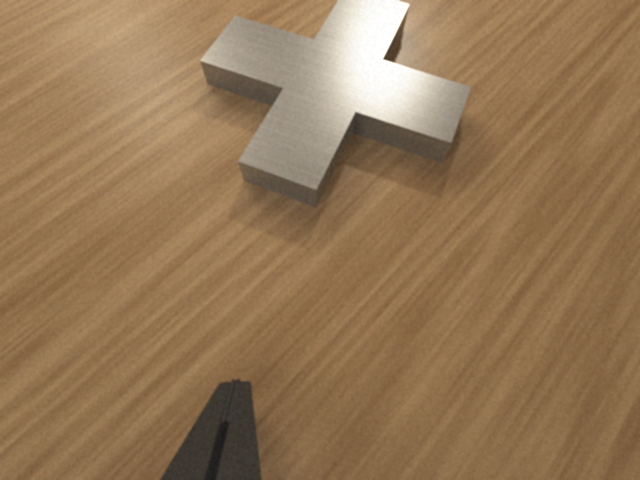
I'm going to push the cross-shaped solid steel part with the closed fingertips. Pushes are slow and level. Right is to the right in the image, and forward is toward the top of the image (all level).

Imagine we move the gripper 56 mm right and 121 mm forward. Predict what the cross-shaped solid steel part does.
It slides, and turns counterclockwise by about 45° (seen from above).
